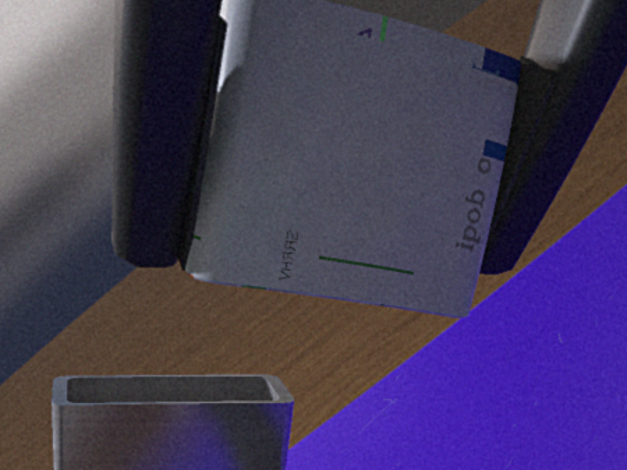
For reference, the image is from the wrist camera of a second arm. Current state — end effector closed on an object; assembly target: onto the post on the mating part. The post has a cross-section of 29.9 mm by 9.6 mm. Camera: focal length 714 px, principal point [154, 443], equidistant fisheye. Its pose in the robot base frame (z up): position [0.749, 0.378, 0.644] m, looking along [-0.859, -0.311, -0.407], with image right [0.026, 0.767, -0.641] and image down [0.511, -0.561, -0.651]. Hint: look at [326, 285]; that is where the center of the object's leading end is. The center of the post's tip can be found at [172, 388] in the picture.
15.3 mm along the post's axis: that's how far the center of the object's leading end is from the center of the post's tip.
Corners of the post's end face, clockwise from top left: [53, 376], [276, 374], [297, 402], [51, 405]
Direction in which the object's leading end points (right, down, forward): [-0.13, 0.89, 0.43]
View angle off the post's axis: 68 degrees
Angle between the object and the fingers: 24 degrees
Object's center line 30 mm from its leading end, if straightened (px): [346, 22]
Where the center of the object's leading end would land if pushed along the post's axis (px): [311, 408]
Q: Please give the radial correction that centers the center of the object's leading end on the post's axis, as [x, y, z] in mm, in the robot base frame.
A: [-5.2, -12.7, 10.8]
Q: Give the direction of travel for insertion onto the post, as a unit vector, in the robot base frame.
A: [0.08, -0.66, -0.74]
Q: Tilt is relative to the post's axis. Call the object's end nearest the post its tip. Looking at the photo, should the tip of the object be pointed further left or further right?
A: It should be pointed further right.
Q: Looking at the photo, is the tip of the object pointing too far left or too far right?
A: It's pointing too far left.
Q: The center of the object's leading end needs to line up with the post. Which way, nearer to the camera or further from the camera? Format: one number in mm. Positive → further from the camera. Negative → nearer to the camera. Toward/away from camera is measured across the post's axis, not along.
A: 2.3
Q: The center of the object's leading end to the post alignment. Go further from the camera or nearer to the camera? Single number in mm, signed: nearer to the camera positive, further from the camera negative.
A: -2.3
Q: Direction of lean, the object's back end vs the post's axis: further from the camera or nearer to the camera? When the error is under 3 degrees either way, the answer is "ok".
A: ok
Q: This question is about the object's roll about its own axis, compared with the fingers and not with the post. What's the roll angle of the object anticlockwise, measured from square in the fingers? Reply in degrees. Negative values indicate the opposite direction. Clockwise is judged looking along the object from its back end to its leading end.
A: -5
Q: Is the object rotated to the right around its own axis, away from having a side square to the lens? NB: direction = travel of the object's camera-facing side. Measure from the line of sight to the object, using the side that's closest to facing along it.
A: Yes
